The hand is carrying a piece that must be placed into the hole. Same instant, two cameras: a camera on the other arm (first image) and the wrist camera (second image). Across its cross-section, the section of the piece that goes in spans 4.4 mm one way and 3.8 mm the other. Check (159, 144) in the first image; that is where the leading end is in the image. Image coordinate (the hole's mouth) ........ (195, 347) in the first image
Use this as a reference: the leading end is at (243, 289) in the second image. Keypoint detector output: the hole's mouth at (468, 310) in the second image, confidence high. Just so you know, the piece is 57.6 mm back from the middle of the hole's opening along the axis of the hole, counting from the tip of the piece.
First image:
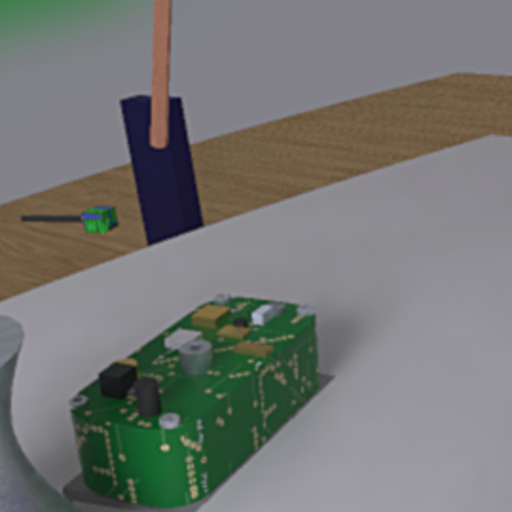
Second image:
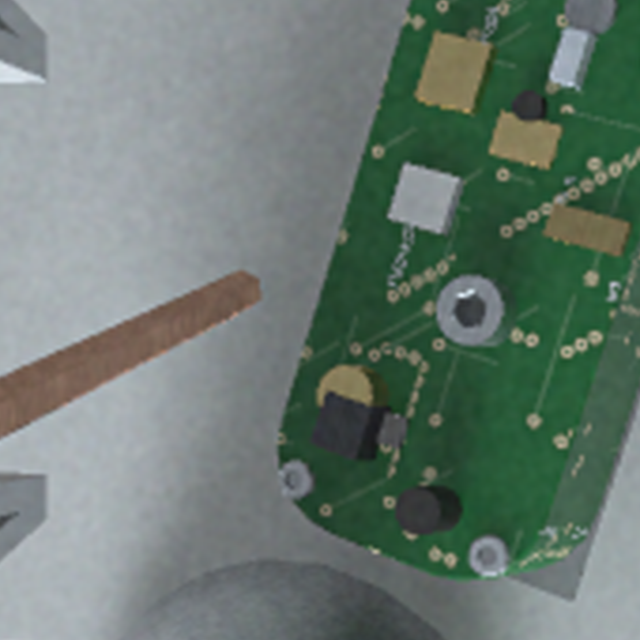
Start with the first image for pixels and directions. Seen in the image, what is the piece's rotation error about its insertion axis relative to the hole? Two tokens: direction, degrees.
anticlockwise 18
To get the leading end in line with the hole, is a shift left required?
no
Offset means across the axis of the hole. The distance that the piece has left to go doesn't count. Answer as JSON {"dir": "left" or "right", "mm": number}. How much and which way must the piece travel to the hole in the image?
{"dir": "right", "mm": 3.6}
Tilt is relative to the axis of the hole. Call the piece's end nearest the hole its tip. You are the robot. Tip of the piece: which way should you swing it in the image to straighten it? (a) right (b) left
a
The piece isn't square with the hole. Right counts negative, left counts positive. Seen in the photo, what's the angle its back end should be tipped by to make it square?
6°
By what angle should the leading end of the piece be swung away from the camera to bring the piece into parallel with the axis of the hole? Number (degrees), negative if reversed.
-15
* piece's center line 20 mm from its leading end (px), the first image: (160, 73)
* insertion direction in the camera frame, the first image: [0.03, 0.86, 0.51]
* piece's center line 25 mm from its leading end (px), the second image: (163, 328)
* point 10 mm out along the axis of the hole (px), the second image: (441, 304)
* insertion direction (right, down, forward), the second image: [0.52, 0.06, 0.85]
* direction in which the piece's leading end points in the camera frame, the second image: [0.35, -0.16, 0.92]
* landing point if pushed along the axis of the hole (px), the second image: (445, 325)
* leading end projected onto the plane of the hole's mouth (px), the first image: (182, 349)
